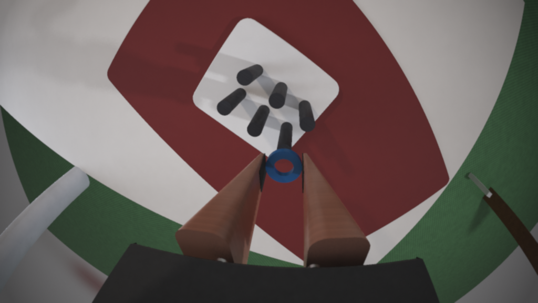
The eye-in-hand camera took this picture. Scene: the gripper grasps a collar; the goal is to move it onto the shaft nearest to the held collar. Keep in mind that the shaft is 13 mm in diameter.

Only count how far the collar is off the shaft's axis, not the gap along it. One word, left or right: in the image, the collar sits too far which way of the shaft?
right

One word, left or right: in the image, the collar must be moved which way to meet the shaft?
left
